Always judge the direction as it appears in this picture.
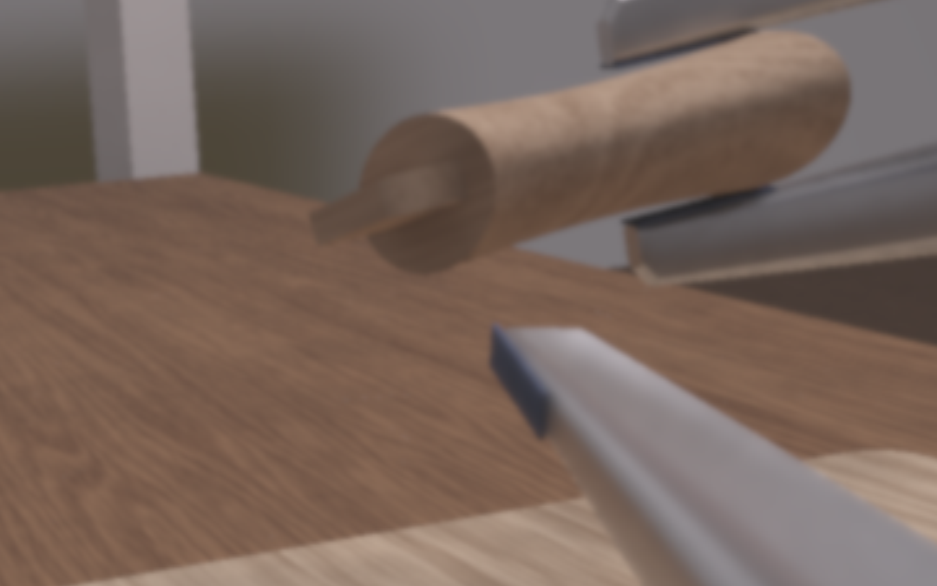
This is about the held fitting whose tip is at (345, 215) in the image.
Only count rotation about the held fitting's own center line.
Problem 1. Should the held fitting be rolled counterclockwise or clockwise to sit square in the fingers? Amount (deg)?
14 degrees clockwise
